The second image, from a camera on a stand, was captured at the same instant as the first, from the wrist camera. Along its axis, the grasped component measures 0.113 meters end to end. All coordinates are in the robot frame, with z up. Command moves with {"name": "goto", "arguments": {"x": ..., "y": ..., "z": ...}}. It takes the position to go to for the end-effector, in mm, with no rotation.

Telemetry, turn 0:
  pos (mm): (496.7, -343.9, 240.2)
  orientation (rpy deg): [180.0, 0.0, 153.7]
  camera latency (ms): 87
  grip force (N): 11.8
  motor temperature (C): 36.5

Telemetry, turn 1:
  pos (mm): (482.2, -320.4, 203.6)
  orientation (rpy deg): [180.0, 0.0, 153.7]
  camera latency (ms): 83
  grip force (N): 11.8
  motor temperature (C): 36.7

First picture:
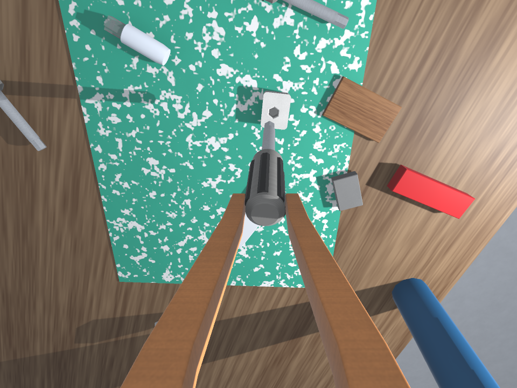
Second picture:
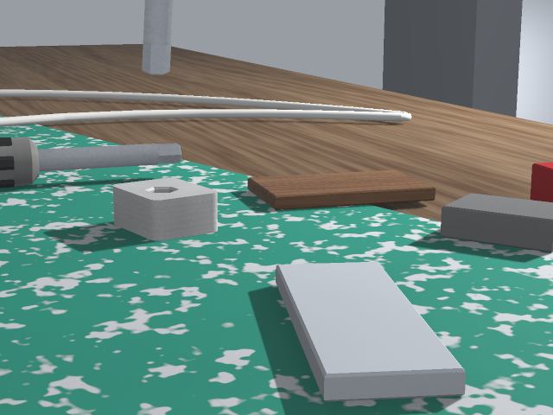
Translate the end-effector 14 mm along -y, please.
{"name": "goto", "arguments": {"x": 482.2, "y": -334.4, "z": 203.6}}

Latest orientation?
[180.0, 0.0, 153.7]
